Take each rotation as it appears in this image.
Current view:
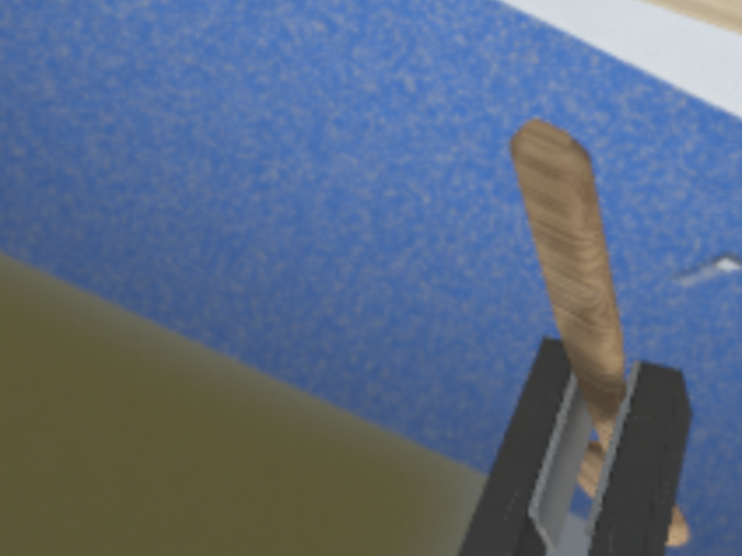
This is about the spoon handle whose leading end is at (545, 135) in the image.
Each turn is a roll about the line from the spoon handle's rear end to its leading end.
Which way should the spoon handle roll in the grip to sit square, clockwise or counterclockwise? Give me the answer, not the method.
Counterclockwise
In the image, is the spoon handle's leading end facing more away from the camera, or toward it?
Toward
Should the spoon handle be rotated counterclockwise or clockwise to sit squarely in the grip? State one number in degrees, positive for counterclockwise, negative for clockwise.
14
